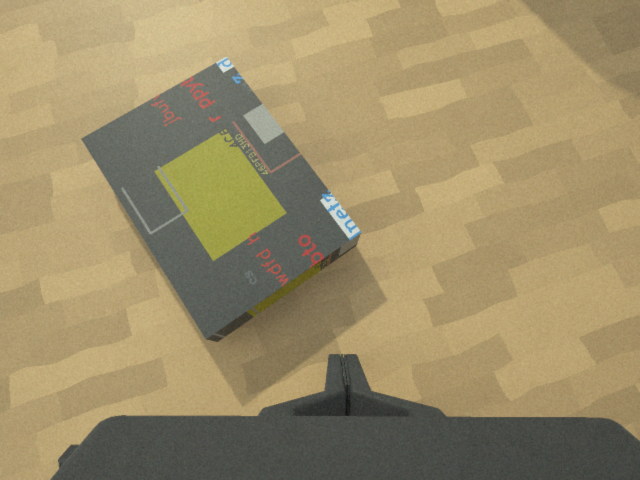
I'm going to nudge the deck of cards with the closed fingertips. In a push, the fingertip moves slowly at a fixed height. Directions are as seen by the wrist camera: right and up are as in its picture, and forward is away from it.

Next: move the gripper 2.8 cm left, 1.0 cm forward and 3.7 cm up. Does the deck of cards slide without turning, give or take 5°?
Yes.

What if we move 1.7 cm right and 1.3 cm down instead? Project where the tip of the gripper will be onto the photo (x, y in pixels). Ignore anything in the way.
(392, 407)
